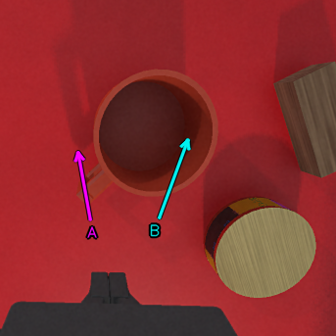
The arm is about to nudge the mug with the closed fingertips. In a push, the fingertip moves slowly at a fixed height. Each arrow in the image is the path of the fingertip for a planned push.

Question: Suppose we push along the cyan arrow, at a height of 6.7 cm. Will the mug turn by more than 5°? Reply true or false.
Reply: true
